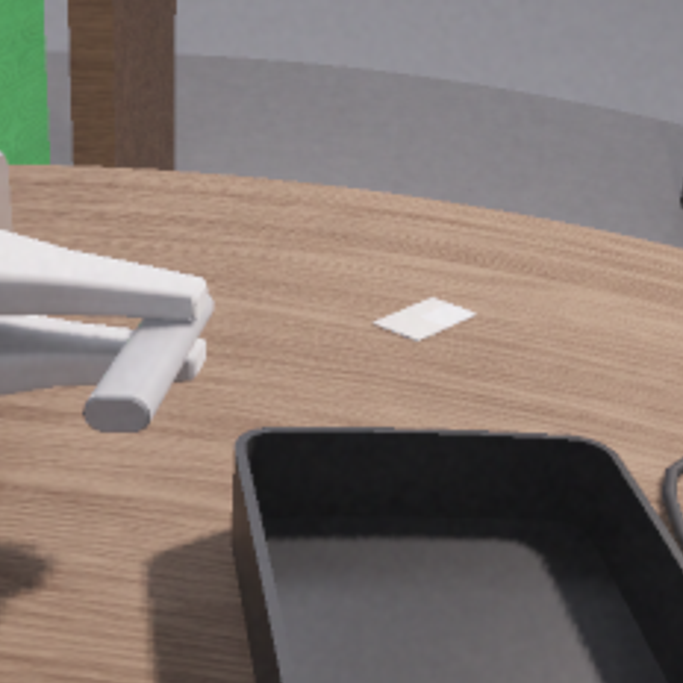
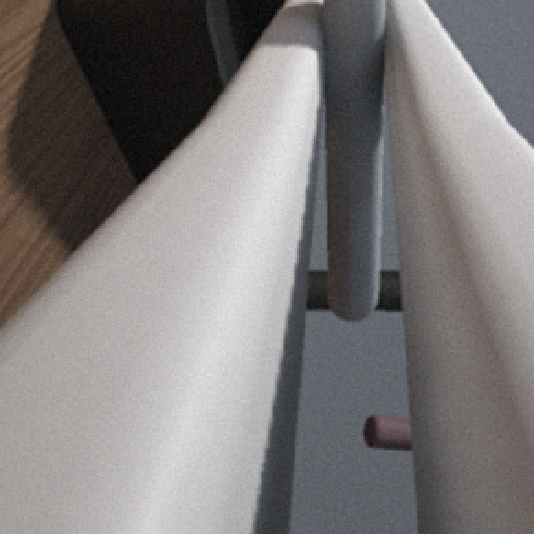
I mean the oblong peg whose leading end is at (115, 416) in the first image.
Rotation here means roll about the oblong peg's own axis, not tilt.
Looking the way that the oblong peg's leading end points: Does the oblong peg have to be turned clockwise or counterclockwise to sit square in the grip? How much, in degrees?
5° counterclockwise
